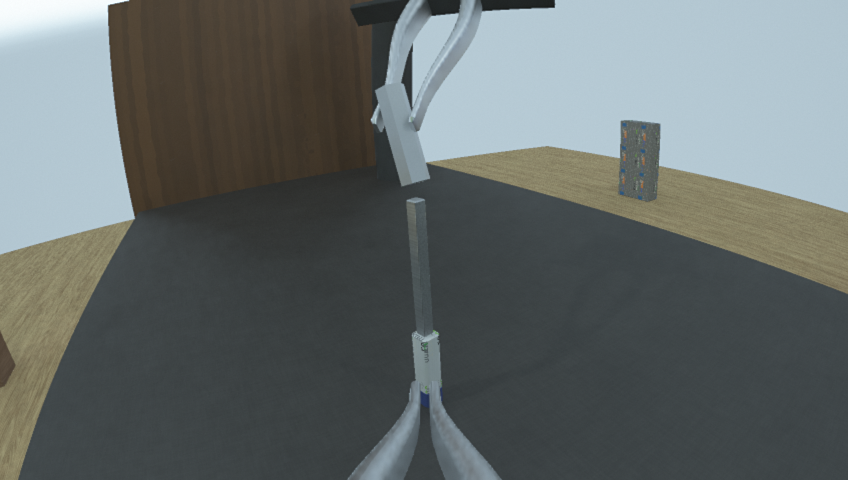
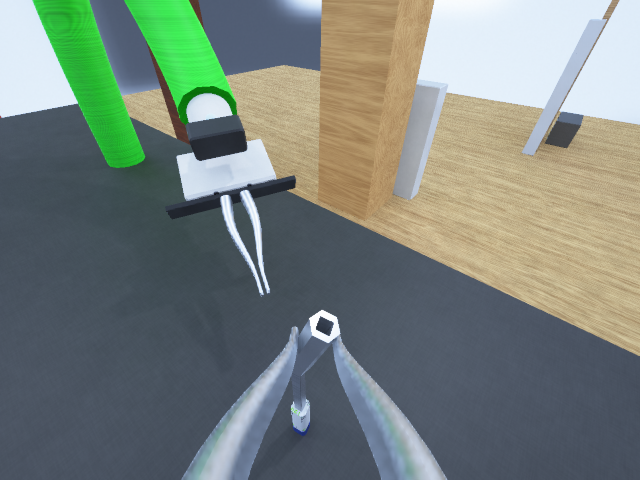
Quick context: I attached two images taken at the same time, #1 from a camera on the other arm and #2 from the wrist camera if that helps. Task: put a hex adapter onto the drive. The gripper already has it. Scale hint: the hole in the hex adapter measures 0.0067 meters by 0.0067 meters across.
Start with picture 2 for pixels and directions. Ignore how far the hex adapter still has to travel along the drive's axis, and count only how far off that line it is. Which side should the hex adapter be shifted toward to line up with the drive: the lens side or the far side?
the far side

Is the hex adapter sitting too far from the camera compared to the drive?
No

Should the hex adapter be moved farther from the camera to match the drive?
Yes

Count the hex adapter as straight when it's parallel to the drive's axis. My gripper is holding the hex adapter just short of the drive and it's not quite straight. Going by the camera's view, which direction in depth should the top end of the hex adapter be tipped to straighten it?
Away from the camera

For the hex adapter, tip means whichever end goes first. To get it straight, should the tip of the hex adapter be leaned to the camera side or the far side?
Lean it 9° to the camera side.

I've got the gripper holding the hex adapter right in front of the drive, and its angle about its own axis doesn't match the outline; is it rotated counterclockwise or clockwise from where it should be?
It's rotated 8° counterclockwise from where it should be.

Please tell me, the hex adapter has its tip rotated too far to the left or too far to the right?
Too far to the left.

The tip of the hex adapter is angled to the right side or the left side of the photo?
It is angled to the left side.
